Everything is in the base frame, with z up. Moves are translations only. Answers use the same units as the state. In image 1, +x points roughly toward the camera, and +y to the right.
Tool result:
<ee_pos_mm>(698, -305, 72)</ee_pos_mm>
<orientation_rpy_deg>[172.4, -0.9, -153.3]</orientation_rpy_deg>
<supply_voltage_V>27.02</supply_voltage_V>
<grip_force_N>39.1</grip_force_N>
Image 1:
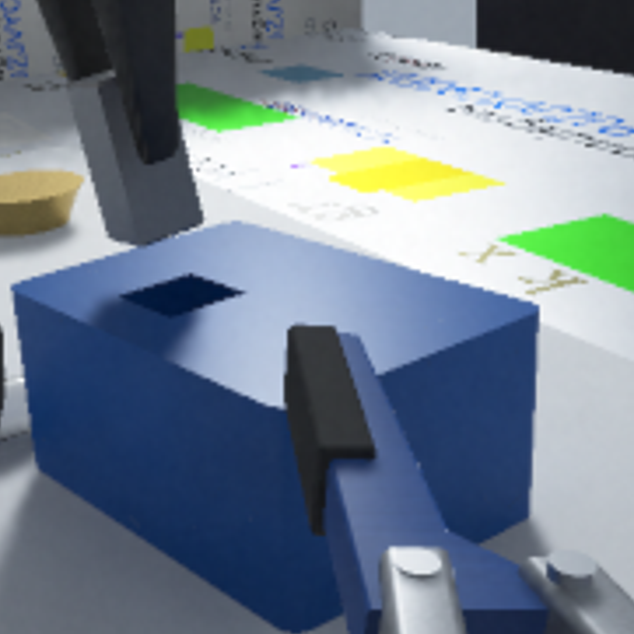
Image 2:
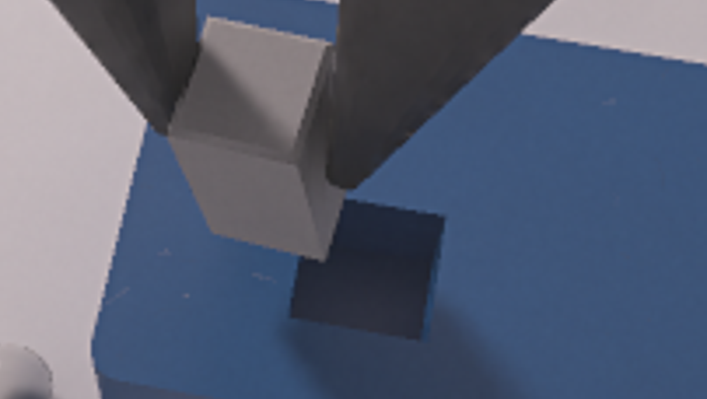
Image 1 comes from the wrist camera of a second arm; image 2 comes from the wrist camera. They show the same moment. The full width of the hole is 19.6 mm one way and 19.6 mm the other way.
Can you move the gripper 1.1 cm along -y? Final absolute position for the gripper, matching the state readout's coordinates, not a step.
(698, -316, 72)
